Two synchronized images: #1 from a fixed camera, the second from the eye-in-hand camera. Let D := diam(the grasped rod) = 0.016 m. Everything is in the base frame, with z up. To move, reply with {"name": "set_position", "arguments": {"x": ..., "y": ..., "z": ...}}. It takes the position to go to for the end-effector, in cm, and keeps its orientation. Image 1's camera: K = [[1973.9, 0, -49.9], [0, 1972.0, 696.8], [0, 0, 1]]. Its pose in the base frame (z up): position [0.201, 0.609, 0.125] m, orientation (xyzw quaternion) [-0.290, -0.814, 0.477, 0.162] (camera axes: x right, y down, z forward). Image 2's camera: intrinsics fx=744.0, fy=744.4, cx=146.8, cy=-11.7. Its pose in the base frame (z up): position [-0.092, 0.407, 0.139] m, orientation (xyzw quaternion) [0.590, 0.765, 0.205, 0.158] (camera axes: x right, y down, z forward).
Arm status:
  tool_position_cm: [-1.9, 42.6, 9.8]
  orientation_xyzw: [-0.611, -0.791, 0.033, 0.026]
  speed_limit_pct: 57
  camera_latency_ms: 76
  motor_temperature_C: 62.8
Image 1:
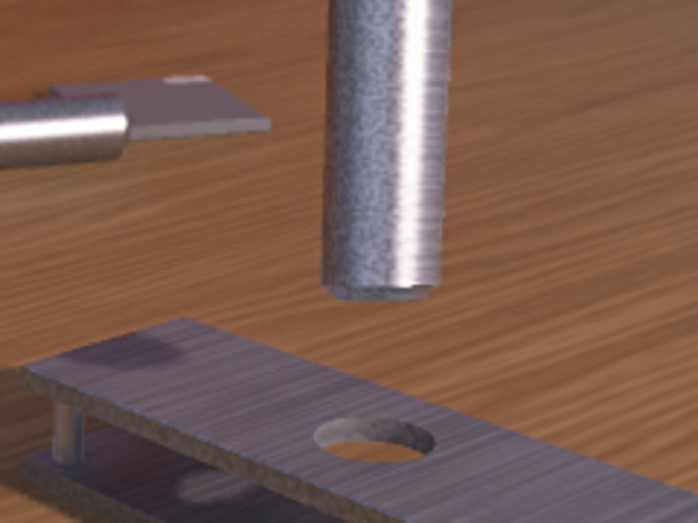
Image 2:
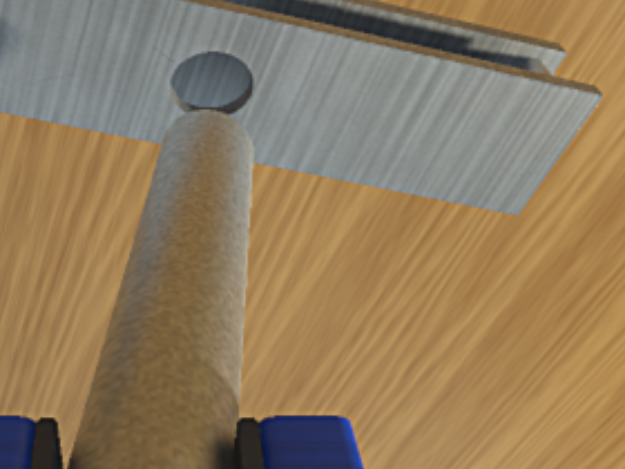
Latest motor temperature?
62.8 C
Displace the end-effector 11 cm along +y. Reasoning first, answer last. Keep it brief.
Now at [-1.9, 42.6, 9.8]
Move by [0.0, 11.0, 0.0]
x: -1.9 + 0.0 = -1.9
y: 42.6 + 11.0 = 53.6
z: 9.8 + 0.0 = 9.8
Answer: {"name": "set_position", "arguments": {"x": -1.9, "y": 53.6, "z": 9.8}}
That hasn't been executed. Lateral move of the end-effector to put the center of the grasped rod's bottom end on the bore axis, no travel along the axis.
{"name": "set_position", "arguments": {"x": -1.8, "y": 42.8, "z": 9.8}}
